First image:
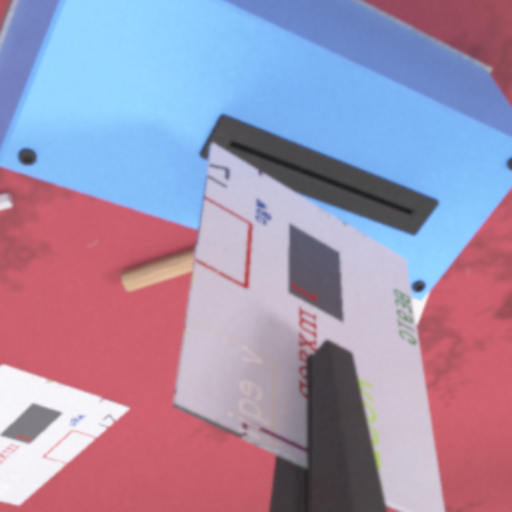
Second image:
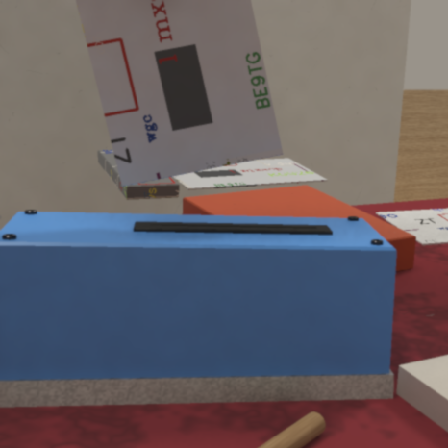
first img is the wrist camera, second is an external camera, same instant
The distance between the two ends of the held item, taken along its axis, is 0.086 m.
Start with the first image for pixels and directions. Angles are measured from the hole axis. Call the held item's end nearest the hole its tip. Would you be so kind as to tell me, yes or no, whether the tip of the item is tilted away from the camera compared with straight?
Yes
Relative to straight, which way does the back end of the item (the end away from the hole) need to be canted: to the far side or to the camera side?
Far side
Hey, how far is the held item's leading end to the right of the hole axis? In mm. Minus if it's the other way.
-5.1
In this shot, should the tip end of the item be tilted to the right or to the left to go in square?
It should be tilted to the left.
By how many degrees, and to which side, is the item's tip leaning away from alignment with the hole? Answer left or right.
9 degrees, right
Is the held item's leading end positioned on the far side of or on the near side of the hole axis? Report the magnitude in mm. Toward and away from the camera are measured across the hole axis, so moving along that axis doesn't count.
near side, 9.7 mm
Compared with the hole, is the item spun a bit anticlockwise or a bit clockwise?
clockwise
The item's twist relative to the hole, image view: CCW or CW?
CW
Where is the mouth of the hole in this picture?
(327, 182)
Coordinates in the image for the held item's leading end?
(313, 205)
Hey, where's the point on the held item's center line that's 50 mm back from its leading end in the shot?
(316, 338)
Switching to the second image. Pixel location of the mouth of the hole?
(234, 226)
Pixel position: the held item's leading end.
(203, 170)
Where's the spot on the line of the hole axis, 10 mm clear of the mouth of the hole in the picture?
(235, 196)
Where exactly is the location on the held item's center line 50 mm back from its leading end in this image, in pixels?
(168, 19)
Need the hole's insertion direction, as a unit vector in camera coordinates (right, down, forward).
[-0.06, 0.98, 0.17]
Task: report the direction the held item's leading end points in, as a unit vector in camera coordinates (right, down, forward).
[0.18, 0.96, 0.23]
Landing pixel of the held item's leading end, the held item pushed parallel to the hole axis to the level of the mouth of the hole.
(202, 224)
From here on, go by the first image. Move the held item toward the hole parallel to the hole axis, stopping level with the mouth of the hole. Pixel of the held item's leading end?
(296, 159)
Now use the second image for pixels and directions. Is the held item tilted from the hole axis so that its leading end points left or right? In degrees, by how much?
right, 14°
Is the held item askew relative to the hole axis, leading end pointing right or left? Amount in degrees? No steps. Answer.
right, 14°
